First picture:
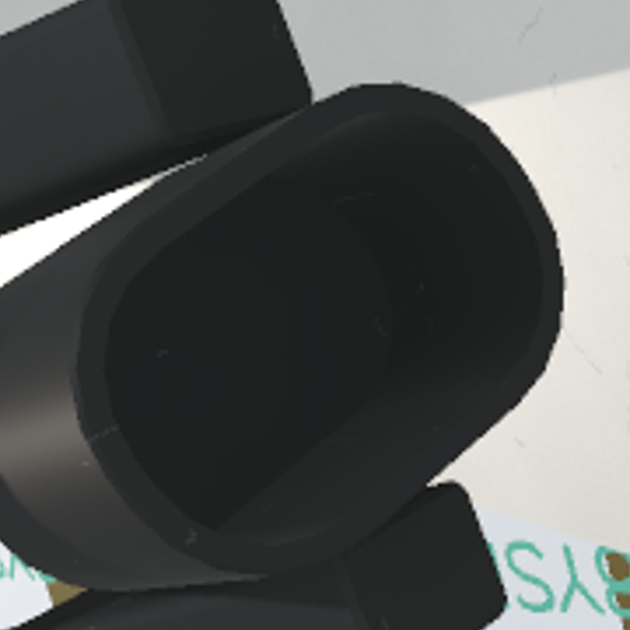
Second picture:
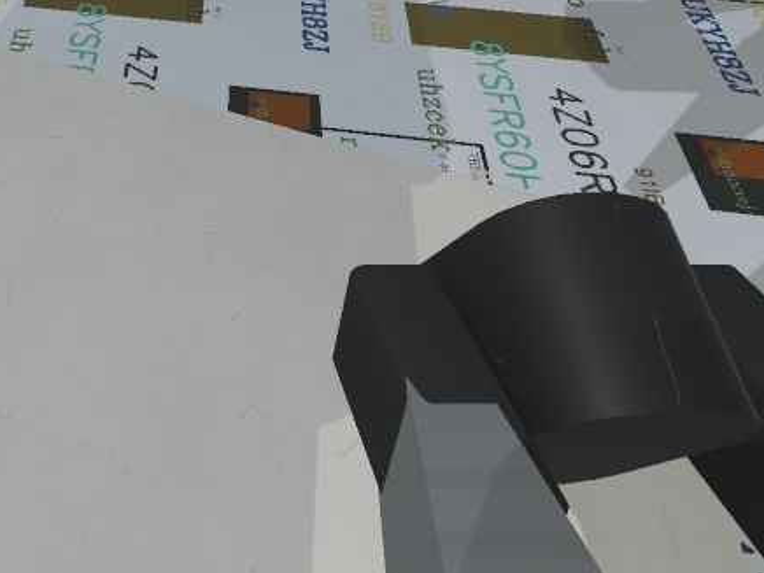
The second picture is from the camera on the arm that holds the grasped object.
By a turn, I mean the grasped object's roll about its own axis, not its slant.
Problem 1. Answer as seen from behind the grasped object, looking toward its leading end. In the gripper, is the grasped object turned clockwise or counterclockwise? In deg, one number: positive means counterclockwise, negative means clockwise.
-15
